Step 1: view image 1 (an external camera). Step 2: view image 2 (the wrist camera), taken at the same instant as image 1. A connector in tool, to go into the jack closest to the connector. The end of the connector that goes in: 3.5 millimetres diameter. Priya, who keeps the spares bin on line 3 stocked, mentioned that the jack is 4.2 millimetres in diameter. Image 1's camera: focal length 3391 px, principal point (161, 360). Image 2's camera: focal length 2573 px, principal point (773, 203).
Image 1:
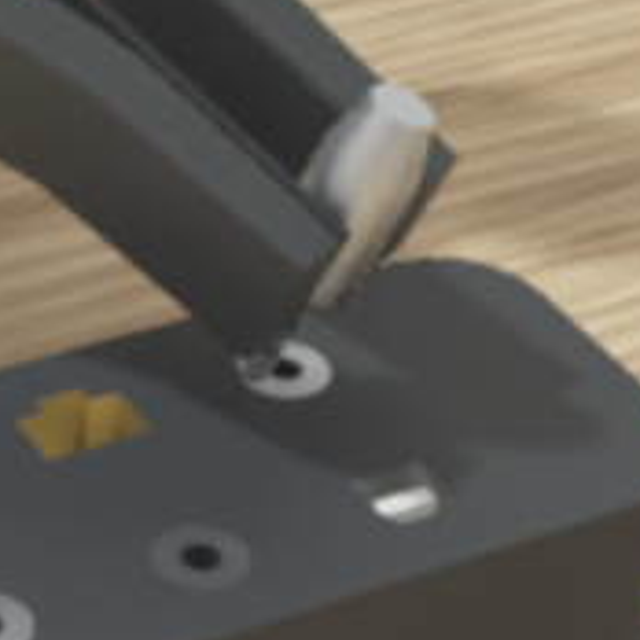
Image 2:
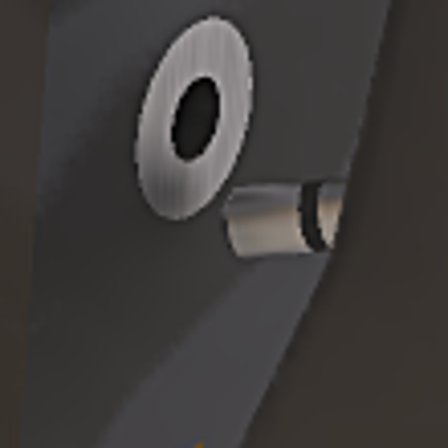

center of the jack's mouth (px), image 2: (195, 119)
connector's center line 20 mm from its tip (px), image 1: (333, 228)
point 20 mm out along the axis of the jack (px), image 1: (302, 209)
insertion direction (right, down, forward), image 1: [-0.08, 0.81, 0.58]
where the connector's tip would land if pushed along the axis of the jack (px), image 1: (247, 388)

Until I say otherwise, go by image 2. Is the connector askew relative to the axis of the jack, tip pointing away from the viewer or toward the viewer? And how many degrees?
4° toward

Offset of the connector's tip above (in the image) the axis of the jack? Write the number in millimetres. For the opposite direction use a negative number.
-4.4

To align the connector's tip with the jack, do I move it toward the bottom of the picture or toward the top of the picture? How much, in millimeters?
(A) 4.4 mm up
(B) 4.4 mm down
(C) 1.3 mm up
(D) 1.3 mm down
A
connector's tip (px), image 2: (232, 223)

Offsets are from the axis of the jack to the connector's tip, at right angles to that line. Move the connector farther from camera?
No

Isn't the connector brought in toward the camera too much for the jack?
No
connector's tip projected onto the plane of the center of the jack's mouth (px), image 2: (202, 215)

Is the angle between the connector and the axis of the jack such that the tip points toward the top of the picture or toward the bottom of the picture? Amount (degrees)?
19° down

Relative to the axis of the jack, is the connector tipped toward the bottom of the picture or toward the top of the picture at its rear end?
up
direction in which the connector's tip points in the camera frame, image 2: [-0.97, 0.09, 0.21]
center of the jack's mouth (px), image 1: (283, 369)
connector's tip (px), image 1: (249, 375)
